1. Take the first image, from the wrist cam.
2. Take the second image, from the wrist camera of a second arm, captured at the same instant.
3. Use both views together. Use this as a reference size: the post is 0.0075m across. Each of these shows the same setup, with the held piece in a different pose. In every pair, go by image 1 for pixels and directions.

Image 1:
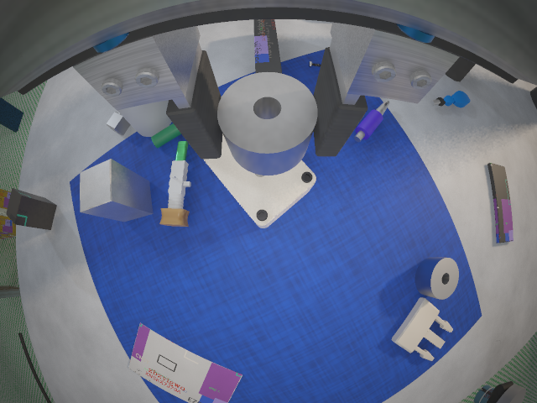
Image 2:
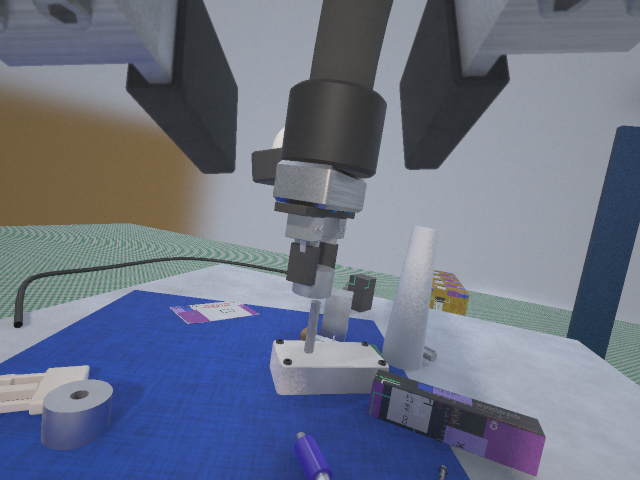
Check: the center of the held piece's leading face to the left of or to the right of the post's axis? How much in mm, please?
Right, 5.0 mm
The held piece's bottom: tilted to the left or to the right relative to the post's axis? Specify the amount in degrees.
0 degrees
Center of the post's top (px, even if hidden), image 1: (255, 139)
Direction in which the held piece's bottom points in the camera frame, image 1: [0.02, 0.19, 0.98]

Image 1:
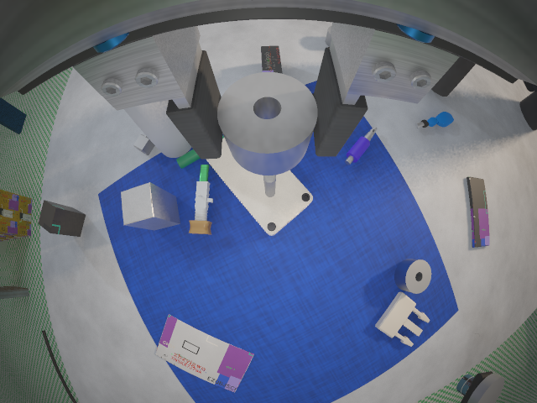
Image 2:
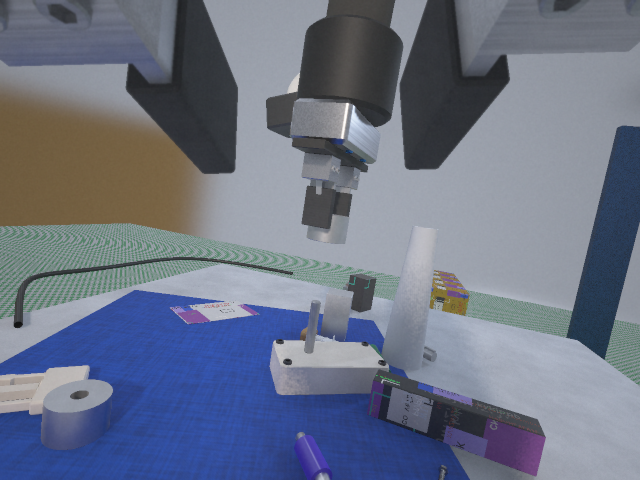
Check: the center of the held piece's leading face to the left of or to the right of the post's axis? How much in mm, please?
0.0 mm
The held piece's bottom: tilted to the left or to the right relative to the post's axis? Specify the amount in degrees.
0 degrees
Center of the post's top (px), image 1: (269, 176)
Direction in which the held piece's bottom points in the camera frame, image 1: [0.02, 0.19, 0.98]
